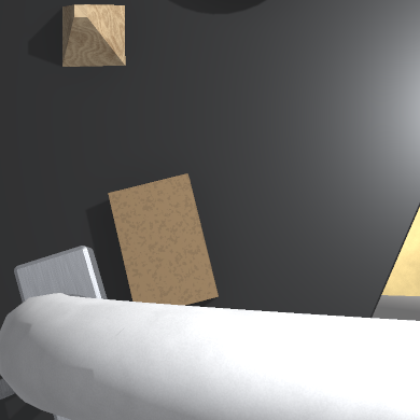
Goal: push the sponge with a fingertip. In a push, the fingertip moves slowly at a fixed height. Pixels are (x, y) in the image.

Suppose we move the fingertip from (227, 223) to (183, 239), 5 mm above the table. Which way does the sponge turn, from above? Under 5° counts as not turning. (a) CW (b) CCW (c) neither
c
